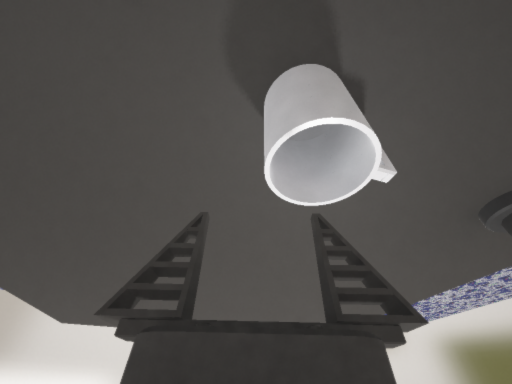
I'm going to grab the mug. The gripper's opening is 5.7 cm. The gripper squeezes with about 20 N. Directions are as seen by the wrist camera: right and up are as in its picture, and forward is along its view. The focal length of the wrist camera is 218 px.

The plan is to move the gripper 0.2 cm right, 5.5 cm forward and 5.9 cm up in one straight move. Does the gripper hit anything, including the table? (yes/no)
no

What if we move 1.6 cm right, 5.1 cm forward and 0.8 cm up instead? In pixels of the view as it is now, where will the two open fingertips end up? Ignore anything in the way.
[243, 197] and [315, 198]

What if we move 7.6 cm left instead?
[73, 214] and [174, 216]
